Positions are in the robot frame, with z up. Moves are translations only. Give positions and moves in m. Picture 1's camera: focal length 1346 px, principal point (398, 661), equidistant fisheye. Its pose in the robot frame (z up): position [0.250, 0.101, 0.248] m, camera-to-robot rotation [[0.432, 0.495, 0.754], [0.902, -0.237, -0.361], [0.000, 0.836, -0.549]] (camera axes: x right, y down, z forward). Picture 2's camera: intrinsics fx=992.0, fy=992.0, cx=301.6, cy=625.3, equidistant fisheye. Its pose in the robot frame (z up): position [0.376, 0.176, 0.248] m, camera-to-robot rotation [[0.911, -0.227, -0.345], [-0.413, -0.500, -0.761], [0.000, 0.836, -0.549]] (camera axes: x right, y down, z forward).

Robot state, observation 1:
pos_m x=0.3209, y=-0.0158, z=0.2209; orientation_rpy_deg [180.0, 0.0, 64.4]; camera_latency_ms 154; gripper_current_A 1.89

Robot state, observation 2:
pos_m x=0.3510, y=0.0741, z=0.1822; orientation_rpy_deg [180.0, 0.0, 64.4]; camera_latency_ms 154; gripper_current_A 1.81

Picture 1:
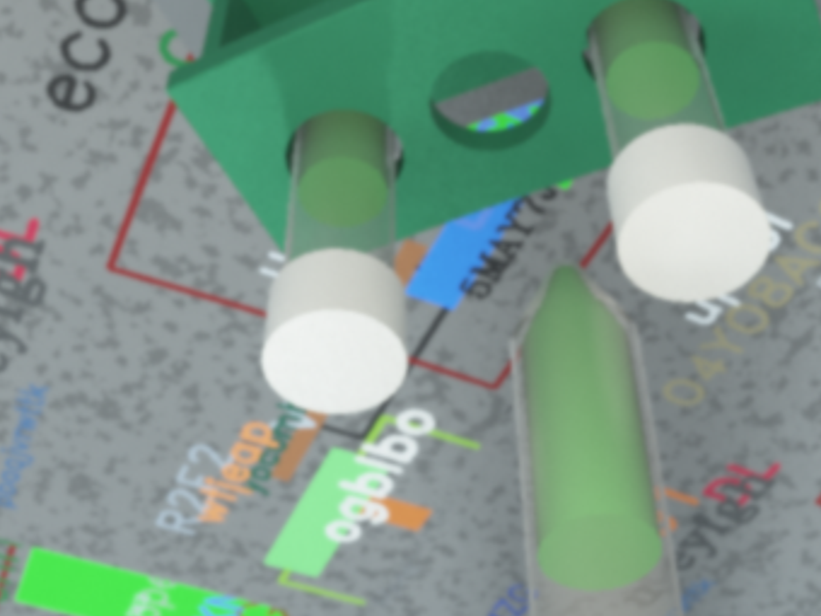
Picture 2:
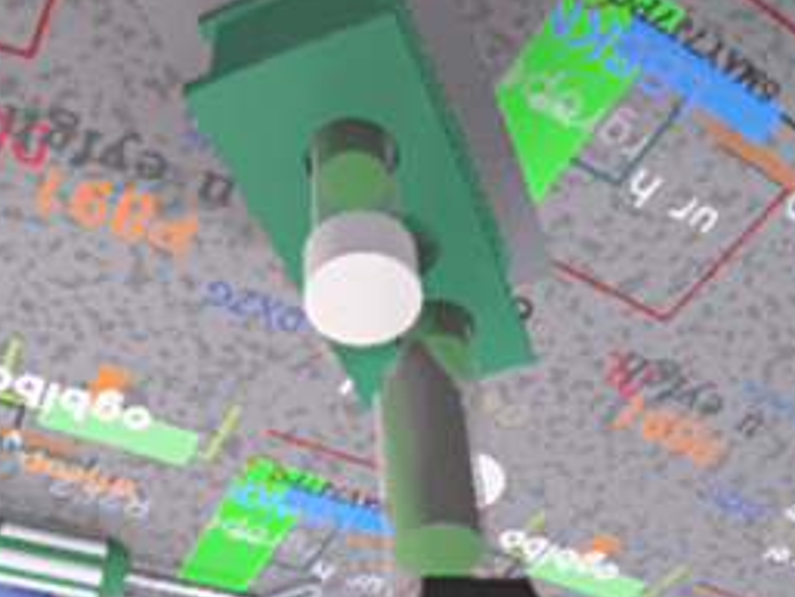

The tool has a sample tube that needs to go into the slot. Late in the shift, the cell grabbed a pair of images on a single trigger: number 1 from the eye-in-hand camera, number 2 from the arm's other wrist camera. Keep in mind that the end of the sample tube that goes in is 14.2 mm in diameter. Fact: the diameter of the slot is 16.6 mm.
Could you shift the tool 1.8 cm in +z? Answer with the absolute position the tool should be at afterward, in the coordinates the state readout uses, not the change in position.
x=0.3510, y=0.0741, z=0.2002

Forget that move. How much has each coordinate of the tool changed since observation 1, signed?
x=0.0301, y=0.0899, z=-0.0387

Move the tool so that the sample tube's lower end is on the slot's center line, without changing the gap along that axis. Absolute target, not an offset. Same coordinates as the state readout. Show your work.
Now at x=0.3510, y=0.0741, z=0.1822
Move by x=-0.0029, y=-0.0063, z=0.0000
x: 0.3510 - 0.0029 = 0.3481
y: 0.0741 - 0.0063 = 0.0678
z: 0.1822 + 0.0000 = 0.1822
Answer: x=0.3481, y=0.0678, z=0.1822
